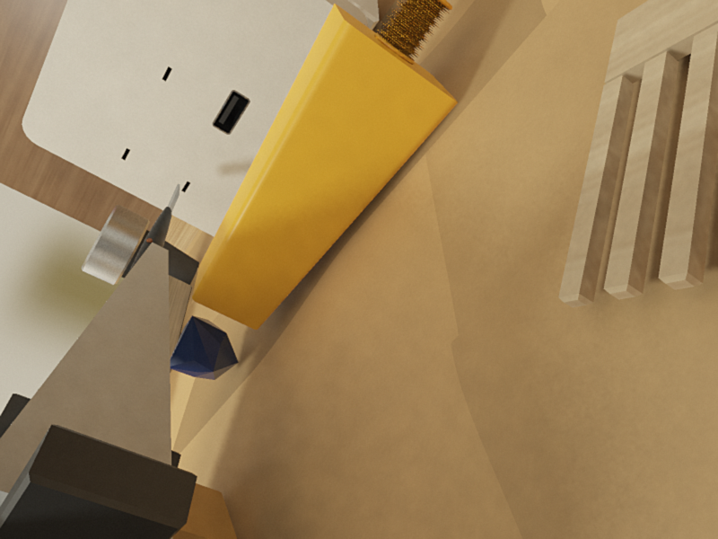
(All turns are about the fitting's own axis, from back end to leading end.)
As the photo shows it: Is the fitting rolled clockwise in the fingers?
No
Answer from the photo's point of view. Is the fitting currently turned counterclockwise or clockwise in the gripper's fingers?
Counterclockwise
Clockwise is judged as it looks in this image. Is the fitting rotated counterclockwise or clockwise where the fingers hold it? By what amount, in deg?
22 deg counterclockwise
